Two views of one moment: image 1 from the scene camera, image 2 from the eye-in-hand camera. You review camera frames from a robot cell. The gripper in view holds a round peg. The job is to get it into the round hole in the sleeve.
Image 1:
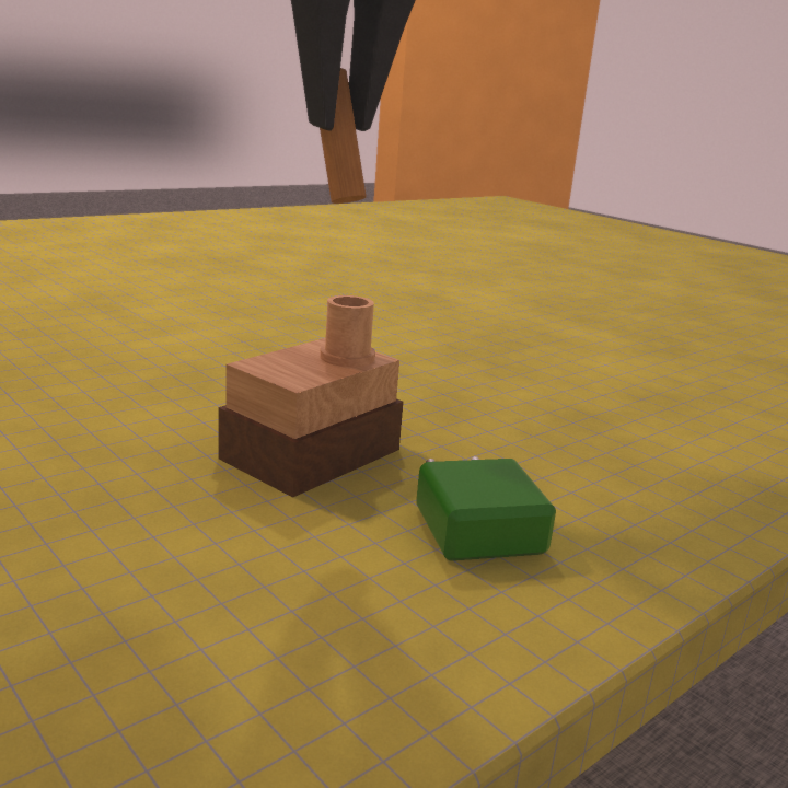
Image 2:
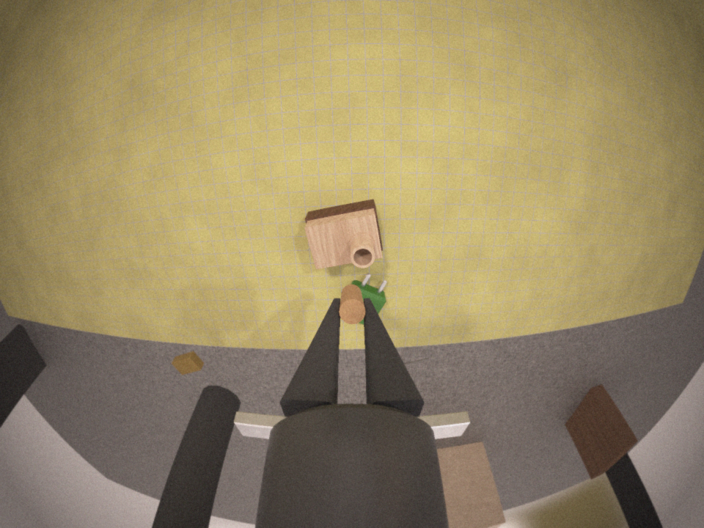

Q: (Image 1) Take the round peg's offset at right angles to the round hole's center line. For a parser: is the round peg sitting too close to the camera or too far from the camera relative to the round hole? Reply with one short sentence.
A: It is too close to the camera.

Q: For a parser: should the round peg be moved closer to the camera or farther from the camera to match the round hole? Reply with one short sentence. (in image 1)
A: It should be moved farther from the camera.

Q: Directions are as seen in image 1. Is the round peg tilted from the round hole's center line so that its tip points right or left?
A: right

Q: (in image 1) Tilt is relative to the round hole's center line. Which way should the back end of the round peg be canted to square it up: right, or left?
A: It should be canted right.

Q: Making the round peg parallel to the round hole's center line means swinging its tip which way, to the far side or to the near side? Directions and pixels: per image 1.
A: far side

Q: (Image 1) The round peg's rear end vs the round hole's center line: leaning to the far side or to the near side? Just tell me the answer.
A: far side

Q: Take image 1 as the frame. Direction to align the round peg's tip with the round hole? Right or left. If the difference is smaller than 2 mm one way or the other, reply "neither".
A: right

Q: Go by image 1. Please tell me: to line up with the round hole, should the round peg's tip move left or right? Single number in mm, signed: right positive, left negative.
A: +3.1
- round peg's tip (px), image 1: [348, 199]
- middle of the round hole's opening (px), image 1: [350, 301]
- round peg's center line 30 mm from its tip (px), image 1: [336, 119]
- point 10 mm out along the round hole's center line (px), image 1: [352, 277]
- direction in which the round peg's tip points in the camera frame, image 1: [0.15, 0.99, 0.07]
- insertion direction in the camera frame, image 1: [-0.08, 0.93, 0.36]
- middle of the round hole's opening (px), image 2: [362, 257]
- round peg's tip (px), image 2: [351, 294]
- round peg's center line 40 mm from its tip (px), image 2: [352, 308]
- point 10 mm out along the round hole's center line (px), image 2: [363, 262]
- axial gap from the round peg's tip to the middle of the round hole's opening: 42.6 mm
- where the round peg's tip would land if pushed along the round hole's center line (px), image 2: [351, 264]
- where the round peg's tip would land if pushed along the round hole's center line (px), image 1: [342, 308]
